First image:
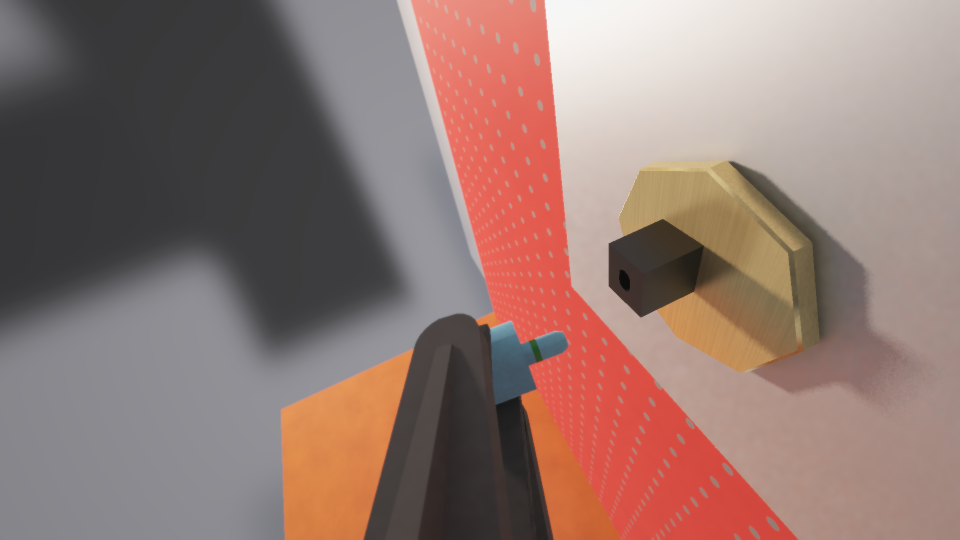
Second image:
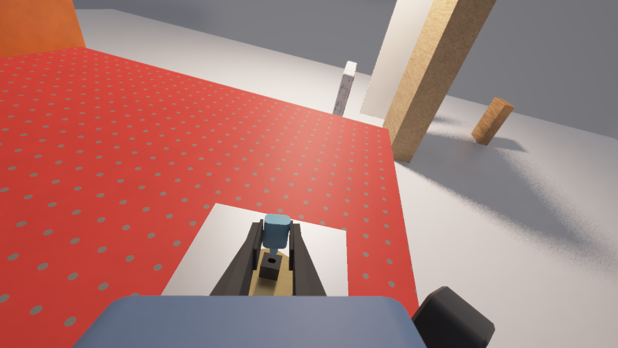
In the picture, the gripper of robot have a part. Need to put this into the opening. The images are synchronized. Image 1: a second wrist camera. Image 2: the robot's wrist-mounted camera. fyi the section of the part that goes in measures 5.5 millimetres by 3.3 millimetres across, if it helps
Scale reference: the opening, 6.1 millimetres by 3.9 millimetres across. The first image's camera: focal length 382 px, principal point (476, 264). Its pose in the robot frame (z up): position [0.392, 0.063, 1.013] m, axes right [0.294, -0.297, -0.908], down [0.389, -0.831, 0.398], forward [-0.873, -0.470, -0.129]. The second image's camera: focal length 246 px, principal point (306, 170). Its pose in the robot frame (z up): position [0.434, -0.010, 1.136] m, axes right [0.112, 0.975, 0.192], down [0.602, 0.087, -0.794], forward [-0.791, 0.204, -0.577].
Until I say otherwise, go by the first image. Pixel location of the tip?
(565, 339)
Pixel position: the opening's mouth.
(624, 280)
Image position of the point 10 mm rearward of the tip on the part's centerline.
(520, 356)
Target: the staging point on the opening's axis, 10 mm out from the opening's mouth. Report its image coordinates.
(587, 298)
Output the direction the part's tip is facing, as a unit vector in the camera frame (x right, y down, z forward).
[0.94, -0.35, -0.01]
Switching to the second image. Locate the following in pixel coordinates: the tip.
(273, 253)
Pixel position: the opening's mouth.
(271, 260)
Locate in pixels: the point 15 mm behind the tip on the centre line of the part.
(275, 236)
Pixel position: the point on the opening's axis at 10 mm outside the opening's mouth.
(273, 252)
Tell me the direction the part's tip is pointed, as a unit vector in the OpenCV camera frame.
[-0.15, 0.88, 0.46]
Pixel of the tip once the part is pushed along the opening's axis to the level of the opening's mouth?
(270, 270)
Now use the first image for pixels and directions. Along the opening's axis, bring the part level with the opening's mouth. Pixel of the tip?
(647, 300)
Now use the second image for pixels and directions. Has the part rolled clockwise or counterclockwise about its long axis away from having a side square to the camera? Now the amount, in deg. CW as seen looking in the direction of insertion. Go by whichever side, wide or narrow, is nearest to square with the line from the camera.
Can't tell exactly from this view: somewhere between 12 degrees clockwise and 24 degrees counterclockwise. I'd look again from closer, or from another side.
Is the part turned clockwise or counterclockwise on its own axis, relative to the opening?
Counterclockwise
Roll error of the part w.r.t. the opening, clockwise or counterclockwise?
Counterclockwise
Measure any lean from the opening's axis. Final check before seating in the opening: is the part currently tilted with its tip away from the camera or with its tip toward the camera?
It is tilted with its tip 8° toward the camera.
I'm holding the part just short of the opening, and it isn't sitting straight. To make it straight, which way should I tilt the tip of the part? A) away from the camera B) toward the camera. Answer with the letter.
A
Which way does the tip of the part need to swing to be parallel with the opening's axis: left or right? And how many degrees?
3 degrees left
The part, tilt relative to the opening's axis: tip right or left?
Right
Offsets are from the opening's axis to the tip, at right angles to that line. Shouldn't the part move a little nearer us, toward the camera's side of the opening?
No
